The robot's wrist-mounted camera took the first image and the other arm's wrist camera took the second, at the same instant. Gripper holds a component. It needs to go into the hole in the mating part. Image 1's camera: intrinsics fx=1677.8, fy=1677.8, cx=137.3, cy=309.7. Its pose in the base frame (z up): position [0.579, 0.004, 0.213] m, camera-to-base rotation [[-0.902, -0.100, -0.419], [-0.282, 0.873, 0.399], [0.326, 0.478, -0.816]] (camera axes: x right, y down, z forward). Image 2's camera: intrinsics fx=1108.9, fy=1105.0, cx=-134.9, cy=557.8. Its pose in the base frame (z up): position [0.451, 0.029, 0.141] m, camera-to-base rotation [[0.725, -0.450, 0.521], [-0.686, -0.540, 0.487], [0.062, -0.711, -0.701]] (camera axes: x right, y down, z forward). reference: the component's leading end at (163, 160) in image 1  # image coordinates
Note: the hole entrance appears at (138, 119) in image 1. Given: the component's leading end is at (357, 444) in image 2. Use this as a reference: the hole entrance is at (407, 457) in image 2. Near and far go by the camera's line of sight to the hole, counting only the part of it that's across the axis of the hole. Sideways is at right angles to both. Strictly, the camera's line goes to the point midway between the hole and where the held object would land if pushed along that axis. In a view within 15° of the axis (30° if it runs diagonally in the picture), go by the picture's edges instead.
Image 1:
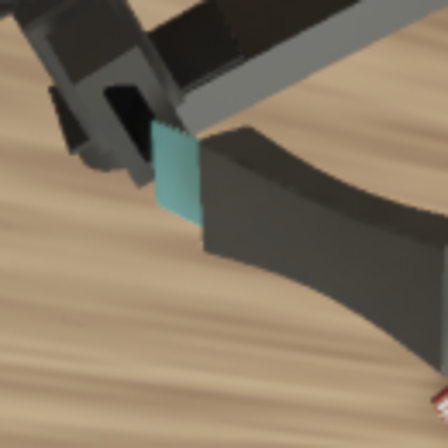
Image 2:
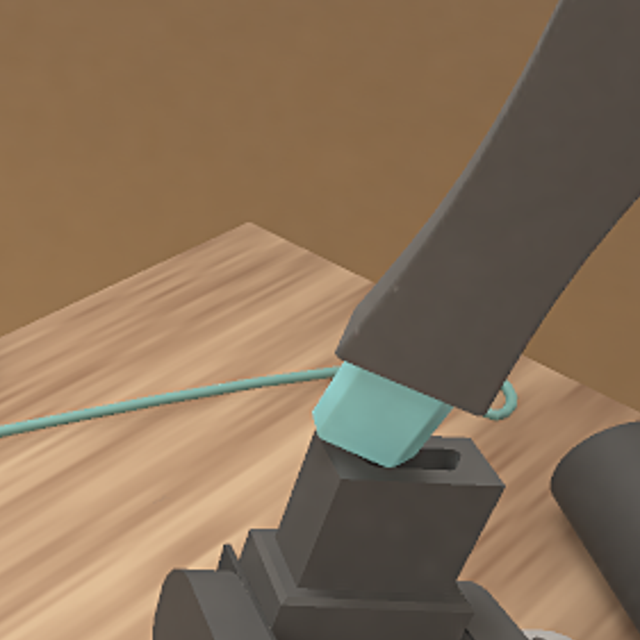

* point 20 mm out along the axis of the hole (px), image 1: (212, 240)
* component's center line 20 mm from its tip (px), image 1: (314, 229)

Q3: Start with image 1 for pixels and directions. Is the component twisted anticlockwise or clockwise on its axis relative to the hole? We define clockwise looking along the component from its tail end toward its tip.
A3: clockwise

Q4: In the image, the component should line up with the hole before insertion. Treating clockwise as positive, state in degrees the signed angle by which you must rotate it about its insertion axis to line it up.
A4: -28.1°
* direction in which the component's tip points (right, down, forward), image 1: [-0.54, -0.32, 0.77]
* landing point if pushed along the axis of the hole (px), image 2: (353, 455)

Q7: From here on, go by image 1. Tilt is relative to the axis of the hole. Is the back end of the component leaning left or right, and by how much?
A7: Right, 19.8°

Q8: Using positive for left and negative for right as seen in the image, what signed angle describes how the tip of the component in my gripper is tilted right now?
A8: 19.8°
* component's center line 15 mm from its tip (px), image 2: (465, 294)
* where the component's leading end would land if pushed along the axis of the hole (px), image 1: (159, 154)

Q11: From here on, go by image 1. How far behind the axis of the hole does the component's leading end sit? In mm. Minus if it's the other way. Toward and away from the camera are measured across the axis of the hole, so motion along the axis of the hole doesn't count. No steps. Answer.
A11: 3.9

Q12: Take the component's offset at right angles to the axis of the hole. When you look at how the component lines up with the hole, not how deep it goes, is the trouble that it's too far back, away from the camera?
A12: Yes
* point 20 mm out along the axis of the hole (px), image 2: (530, 183)

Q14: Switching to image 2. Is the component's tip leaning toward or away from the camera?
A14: It's leaning away from the camera.

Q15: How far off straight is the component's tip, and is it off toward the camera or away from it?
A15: 17.4°, away from the camera
